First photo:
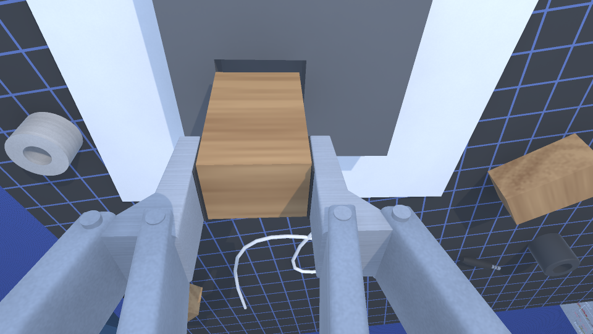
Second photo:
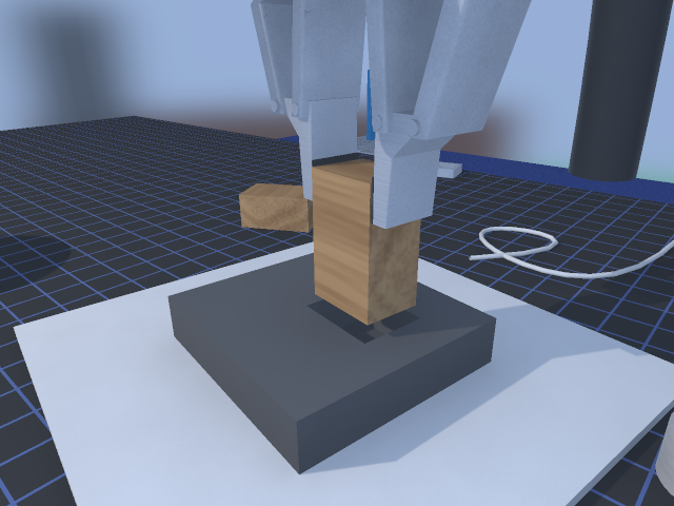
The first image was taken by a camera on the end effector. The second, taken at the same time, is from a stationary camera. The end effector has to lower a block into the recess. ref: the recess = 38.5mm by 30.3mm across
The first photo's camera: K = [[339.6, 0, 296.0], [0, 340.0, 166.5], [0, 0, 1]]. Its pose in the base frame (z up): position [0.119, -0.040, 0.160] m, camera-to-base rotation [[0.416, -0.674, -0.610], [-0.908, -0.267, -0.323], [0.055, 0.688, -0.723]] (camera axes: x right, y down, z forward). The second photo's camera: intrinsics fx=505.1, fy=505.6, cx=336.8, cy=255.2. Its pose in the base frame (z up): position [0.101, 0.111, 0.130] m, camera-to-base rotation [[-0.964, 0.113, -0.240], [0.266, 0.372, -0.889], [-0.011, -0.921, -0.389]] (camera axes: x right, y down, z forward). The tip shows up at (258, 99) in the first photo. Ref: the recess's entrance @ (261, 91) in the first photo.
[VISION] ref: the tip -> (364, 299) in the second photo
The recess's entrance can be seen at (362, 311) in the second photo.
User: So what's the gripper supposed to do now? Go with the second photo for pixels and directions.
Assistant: It's lined up and straight, so slide it straight in.

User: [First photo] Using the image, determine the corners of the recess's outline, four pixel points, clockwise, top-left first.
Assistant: (213, 59), (306, 60), (302, 119), (222, 119)

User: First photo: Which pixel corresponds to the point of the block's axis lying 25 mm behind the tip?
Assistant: (257, 135)

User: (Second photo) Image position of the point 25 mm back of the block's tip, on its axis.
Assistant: (364, 242)

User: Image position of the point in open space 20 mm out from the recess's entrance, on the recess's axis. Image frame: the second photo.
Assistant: (362, 268)

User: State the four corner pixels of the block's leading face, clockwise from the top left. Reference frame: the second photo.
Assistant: (314, 293), (361, 278), (415, 305), (367, 325)

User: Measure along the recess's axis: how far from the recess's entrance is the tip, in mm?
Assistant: 6.3 mm

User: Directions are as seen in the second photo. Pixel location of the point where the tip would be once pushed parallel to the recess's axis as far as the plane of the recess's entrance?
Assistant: (363, 312)

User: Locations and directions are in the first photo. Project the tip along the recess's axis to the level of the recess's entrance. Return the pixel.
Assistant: (259, 91)
